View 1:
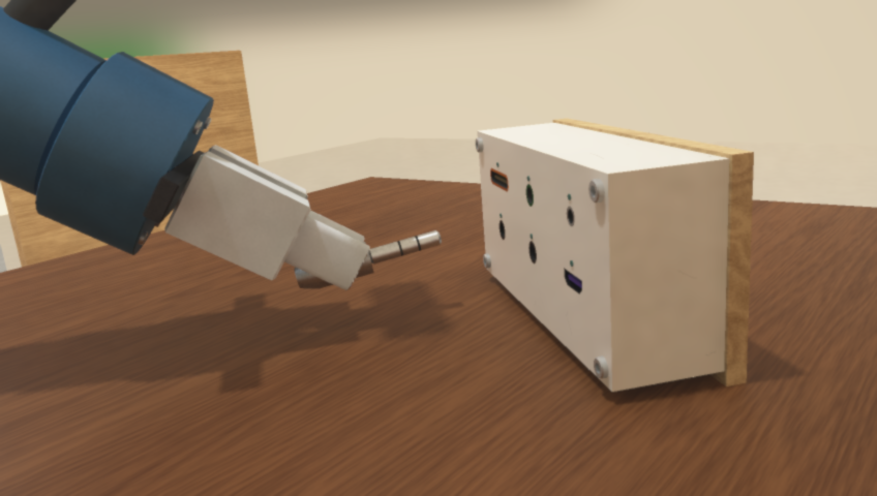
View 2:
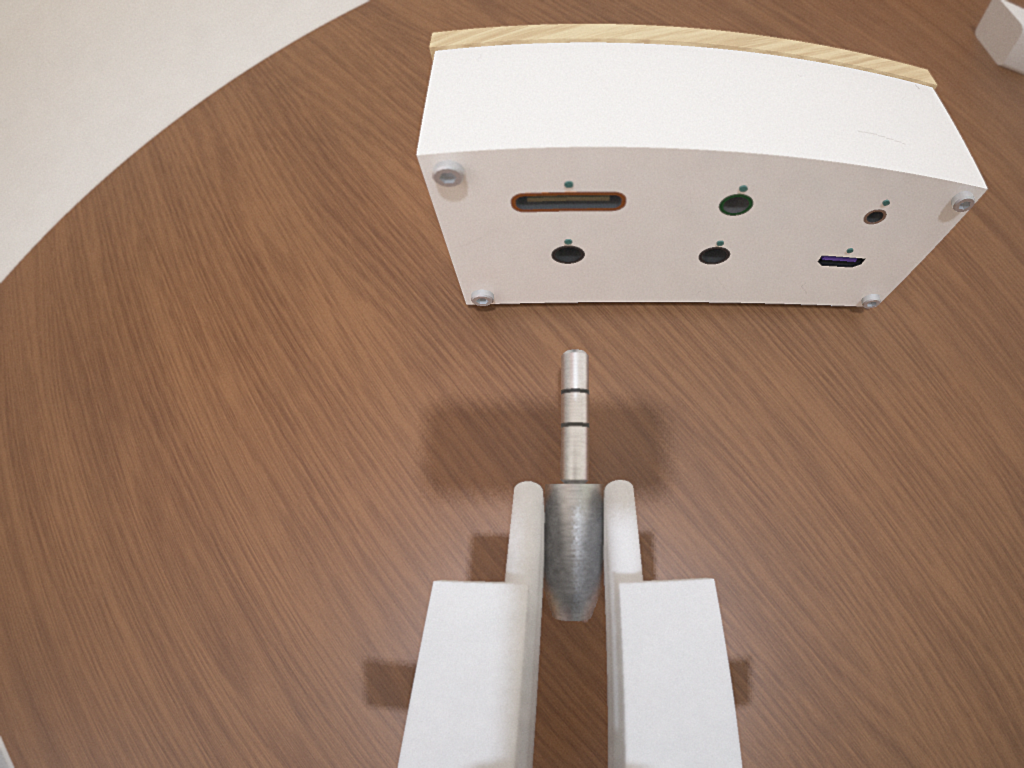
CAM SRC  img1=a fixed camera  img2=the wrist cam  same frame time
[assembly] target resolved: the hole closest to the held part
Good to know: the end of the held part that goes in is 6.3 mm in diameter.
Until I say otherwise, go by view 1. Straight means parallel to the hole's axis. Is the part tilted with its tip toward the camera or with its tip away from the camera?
It's tilted 3° with its tip toward the camera.

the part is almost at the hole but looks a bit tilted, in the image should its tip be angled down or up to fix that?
its tip should be angled down.

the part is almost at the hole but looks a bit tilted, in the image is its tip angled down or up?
its tip is angled up.

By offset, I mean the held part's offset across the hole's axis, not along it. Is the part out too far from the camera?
No

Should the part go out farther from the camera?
Yes
